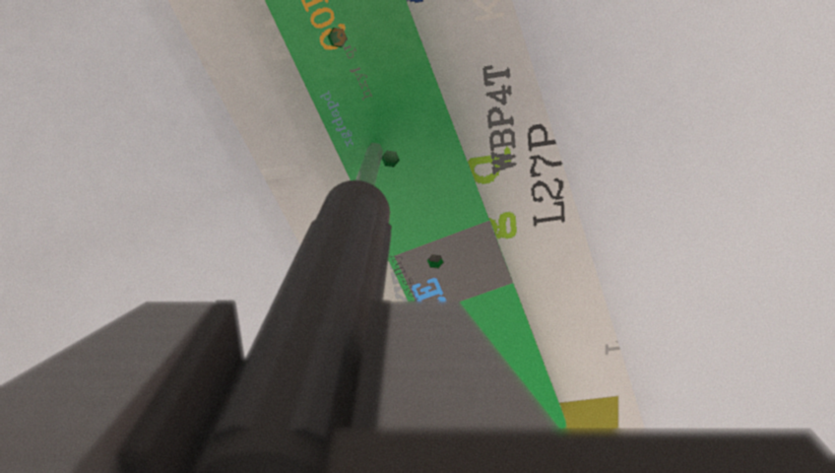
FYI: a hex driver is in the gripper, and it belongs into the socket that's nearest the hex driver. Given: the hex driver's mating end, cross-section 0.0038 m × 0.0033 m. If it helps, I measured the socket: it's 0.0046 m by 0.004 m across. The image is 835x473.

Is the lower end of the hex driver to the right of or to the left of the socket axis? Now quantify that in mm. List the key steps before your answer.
Tip at (375,149), socket at (390,158)
Gap along the axis ≈ 0.4 mm
Pushed straight in, it lands at (375,149)
Its miss has a component of 16.9 px to the left
Scale that way ≈ 4.22 px/mm
Offset = 16.9 / 4.22 = 4.0 mm
So: 4.0 mm left

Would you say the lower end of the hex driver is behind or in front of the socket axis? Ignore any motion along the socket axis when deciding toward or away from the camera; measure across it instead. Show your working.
Tip at (375,149), socket at (390,158)
Gap along the axis ≈ 0.4 mm
Pushed straight in, it lands at (375,149)
Its miss has a component of 5.9 px toward the viewer
Scale that way ≈ 4.09 px/mm
Offset = 5.9 / 4.09 = 1.4 mm
So: in front

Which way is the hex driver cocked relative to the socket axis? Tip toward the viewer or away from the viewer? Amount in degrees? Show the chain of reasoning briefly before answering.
Tip at (375,149)
50 mm back along its center line: (349,235)
If it were straight, that would be at (352,231)
The difference has a component of 4.5 px away from the viewer
At about 6.02 px/mm, that's 4.5 / 6.02 = 0.7 mm
Its rear end leans asin(0.7 / 50) = 1° that way, so its tip points toward the viewer
So: 1° toward

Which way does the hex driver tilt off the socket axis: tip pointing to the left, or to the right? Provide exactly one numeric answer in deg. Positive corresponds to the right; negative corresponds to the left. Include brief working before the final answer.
Tip at (375,149)
50 mm back along its center line: (349,235)
If it were straight, that would be at (352,231)
The difference has a component of 1.9 px to the left
At about 6.62 px/mm, that's 1.9 / 6.62 = 0.3 mm
Its rear end leans asin(0.3 / 50) = 0° that way
So: 0
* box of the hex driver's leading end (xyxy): [367, 142, 382, 157]
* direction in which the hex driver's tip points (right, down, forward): [0.01, -0.41, 0.91]
